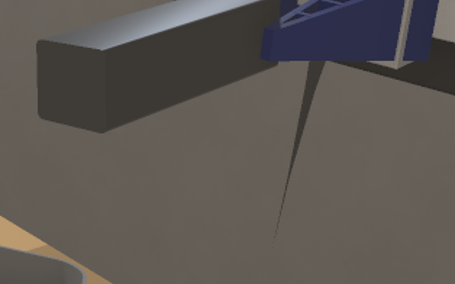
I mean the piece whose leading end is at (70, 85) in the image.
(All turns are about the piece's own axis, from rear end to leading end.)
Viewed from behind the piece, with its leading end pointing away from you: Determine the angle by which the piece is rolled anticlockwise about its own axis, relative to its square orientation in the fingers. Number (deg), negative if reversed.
-7
